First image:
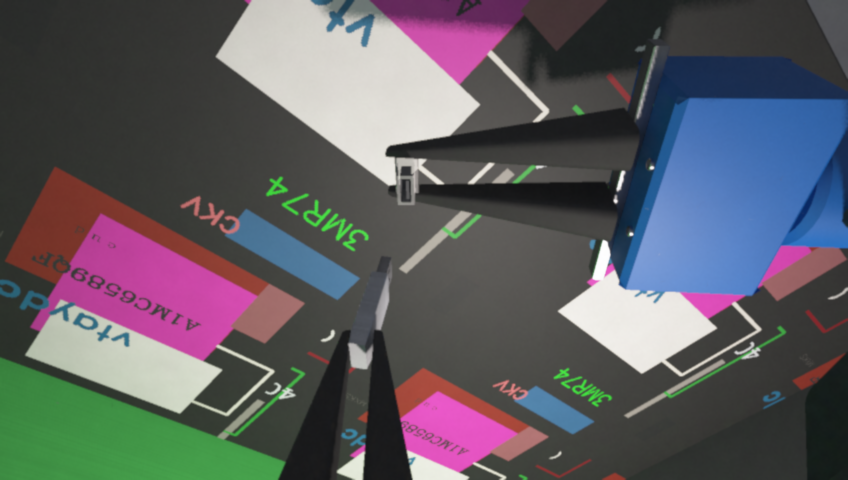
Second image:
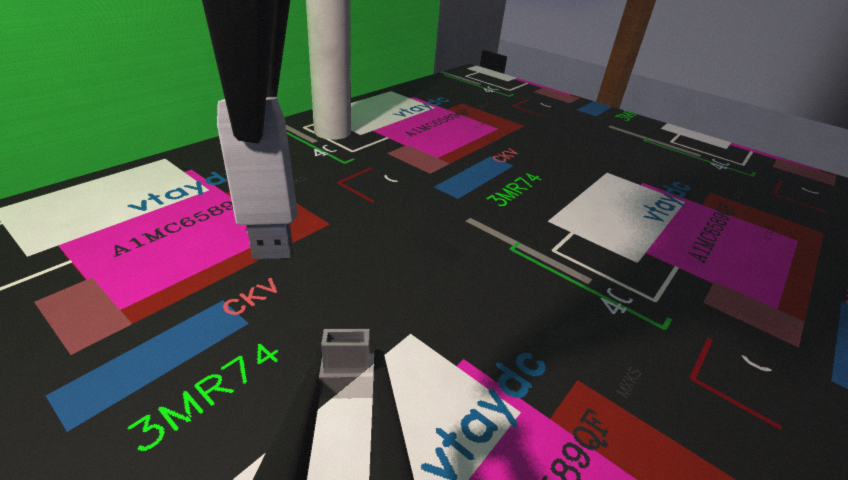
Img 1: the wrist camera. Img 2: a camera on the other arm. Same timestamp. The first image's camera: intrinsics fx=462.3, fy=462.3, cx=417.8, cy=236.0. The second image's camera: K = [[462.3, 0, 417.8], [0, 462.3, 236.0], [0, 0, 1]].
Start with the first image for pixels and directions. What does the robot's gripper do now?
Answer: Swing the held plug's back end 8° right and 5° toward the camera, pivoting on its tip. Turn it 3° counterclockwise, as seen from its back end. Shift the held plug 5.1 mm right and 22.9 mm toward the camera. Then guide it straight in.
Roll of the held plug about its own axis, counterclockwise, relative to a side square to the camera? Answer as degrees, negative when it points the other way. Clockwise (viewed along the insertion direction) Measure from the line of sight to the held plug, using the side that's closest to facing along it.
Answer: 14
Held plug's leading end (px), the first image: x=386, y=266
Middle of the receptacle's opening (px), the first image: x=405, y=190
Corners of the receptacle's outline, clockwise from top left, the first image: x=399, y=178, x=410, y=178, x=411, y=202, x=400, y=202
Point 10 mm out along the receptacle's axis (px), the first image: x=404, y=202
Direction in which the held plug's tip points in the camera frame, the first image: [0.17, -0.64, 0.75]
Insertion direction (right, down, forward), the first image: [0.02, -0.60, 0.80]
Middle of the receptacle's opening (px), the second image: x=345, y=337
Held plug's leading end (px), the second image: x=273, y=256
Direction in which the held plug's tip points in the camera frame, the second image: [0.03, 0.92, 0.39]
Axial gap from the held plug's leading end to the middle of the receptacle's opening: 27.0 mm
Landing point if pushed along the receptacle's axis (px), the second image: x=283, y=321
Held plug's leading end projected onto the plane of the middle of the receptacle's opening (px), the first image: x=390, y=230
